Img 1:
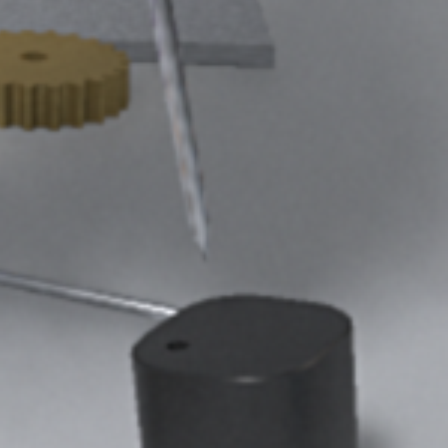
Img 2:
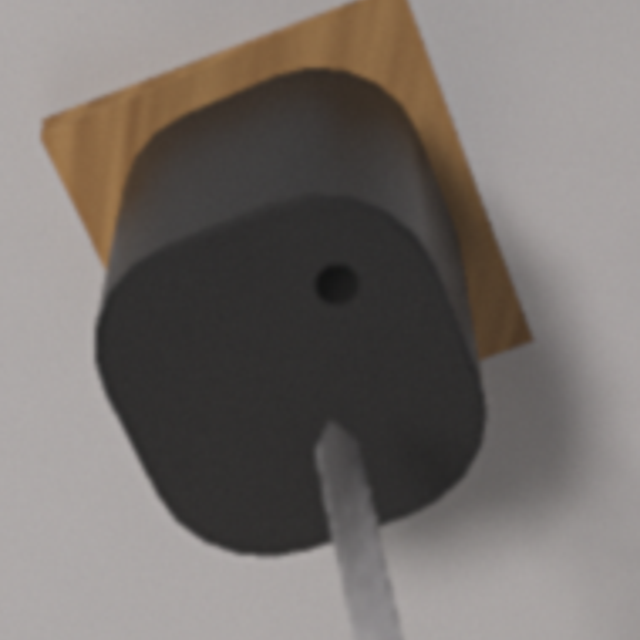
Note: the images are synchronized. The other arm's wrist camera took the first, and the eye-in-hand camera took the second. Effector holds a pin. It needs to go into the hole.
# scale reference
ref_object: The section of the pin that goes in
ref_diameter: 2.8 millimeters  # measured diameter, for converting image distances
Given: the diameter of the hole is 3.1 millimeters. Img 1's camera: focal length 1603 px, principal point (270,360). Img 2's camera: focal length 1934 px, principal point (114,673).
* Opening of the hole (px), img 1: (177,345)
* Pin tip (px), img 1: (206,260)
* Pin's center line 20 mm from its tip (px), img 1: (179,108)
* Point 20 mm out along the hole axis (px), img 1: (163,197)
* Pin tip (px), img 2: (331,423)
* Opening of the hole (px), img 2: (336,284)
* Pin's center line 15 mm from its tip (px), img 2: (354,530)
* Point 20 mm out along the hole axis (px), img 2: (341,421)
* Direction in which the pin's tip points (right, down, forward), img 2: [0.00, -0.55, 0.84]
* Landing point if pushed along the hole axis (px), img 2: (329,354)
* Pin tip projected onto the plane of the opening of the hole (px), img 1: (212,334)

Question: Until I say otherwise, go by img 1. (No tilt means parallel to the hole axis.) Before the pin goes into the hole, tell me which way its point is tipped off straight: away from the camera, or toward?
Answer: Toward

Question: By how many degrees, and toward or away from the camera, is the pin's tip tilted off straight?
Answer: 2 degrees, toward the camera.

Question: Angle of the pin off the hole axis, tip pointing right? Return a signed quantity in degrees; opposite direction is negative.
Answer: 5

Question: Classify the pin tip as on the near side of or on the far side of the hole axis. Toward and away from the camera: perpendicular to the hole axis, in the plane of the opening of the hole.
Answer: Far side

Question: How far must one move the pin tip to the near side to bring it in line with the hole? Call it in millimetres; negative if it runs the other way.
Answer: 2.8
